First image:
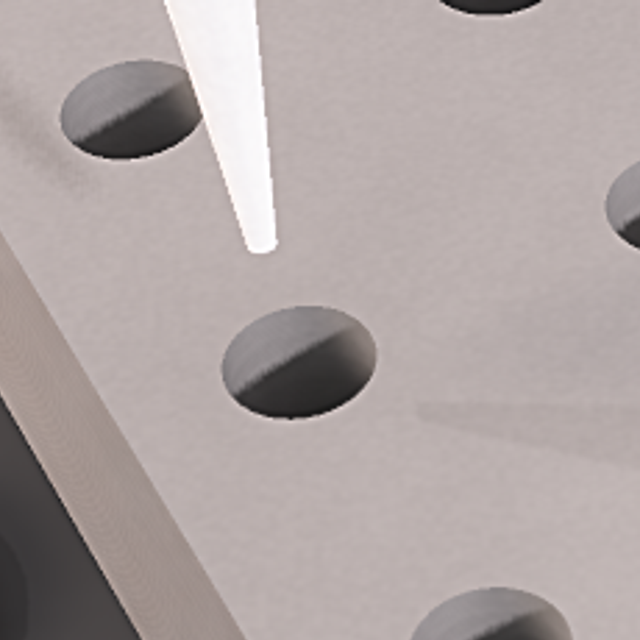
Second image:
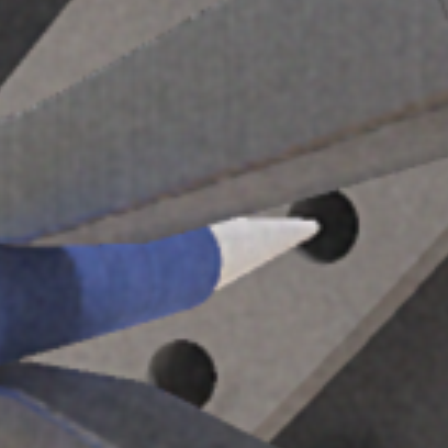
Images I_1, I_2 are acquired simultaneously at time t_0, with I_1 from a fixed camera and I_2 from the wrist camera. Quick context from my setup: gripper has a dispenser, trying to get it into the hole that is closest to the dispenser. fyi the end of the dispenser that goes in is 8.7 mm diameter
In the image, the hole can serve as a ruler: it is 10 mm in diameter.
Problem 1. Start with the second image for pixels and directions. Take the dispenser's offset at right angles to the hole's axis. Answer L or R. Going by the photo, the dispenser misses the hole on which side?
R

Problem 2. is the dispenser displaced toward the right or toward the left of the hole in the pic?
toward the right

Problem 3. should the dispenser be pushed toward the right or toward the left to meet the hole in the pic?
toward the left

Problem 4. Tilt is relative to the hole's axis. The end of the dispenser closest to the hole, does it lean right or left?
It leans right.

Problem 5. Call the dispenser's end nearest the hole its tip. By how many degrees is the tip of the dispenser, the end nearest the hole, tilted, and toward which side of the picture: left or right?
10° to the right

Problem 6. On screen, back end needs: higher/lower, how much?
Higher, 4°

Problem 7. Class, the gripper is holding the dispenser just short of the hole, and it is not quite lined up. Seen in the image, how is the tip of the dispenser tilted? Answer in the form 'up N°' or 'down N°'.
up 4°
